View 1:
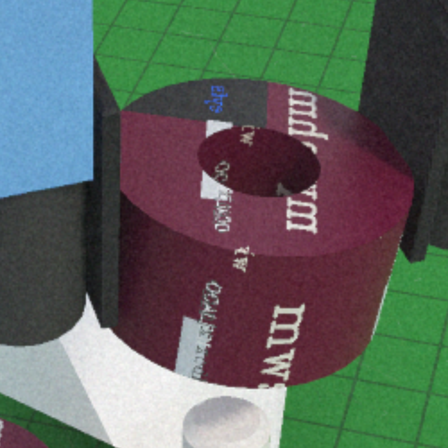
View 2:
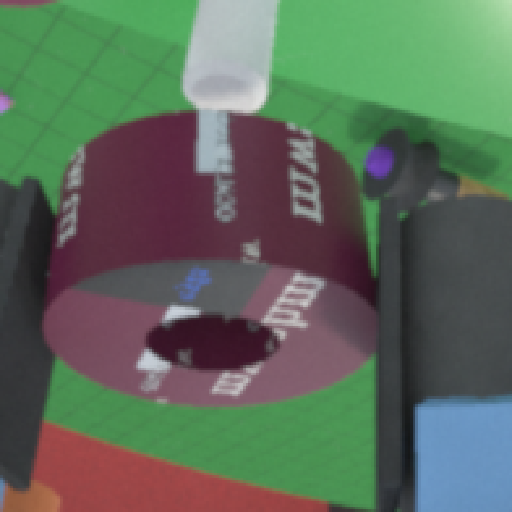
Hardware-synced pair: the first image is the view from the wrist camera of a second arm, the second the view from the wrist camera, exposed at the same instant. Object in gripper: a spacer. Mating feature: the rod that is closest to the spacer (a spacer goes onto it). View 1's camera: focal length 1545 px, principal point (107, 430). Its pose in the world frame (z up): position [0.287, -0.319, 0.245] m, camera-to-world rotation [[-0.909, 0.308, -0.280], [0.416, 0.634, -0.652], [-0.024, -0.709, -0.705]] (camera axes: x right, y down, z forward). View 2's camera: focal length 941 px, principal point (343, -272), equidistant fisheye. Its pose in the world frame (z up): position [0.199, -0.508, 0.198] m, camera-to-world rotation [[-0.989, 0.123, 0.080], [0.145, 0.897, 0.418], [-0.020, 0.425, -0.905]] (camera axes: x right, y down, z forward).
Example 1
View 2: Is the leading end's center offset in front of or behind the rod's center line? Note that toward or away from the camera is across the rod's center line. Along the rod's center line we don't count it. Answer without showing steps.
In front
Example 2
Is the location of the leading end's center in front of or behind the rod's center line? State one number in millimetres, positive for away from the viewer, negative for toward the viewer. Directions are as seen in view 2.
-1.8
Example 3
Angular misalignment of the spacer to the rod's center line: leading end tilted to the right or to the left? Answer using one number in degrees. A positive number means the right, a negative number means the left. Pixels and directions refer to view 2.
-6.9
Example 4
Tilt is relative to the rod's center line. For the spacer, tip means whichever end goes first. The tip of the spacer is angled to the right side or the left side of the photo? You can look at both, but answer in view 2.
It is angled to the left side.
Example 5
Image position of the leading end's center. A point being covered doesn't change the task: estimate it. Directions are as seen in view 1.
(233, 293)
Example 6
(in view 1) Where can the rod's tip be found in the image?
(226, 419)
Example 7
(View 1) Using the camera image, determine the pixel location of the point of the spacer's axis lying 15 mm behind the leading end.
(256, 175)
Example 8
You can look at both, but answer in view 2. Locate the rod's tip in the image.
(223, 96)
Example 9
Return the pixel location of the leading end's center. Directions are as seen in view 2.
(211, 203)
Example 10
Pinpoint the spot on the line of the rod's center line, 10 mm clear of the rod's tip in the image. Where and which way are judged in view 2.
(212, 162)
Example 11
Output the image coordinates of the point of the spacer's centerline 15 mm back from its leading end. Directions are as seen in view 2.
(212, 329)
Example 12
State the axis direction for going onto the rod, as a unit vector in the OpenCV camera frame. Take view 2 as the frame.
[0.02, -0.43, 0.90]
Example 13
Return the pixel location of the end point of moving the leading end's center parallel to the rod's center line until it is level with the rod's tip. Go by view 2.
(228, 86)
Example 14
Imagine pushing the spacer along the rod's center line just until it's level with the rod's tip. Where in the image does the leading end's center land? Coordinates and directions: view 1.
(228, 407)
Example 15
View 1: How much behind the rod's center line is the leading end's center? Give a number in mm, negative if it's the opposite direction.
1.9
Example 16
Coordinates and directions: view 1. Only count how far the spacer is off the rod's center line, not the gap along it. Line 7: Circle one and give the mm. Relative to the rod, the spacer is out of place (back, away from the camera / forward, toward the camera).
Back, away from the camera, 1.9 mm
